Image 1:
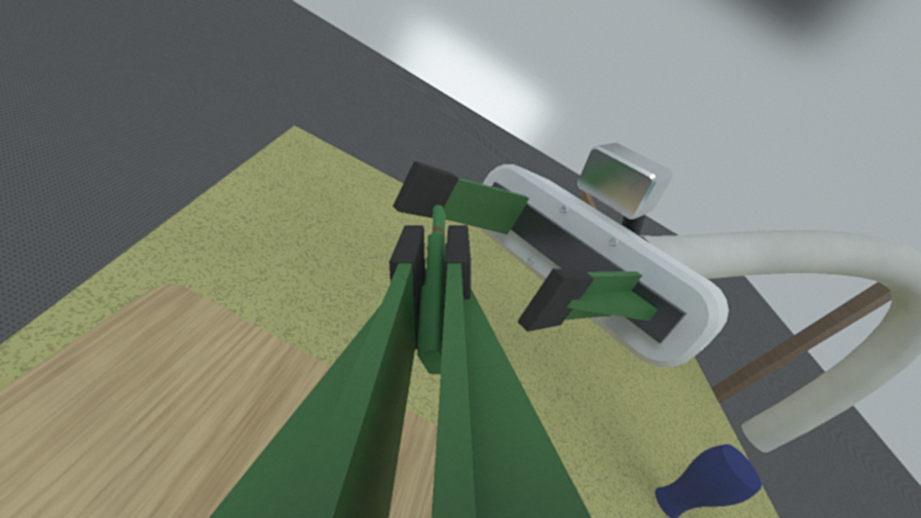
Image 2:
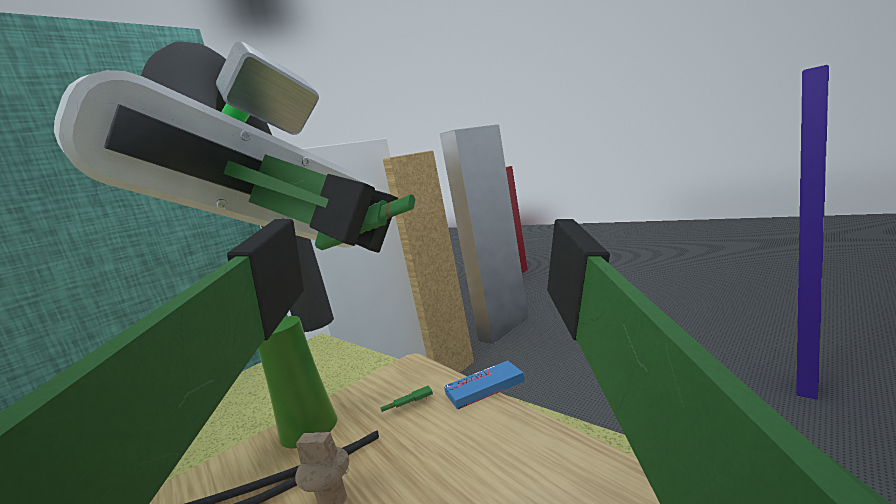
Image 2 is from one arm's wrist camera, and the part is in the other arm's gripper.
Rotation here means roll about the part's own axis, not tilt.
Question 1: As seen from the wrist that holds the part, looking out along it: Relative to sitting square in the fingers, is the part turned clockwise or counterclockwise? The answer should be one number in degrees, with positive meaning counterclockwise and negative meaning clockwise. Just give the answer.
13
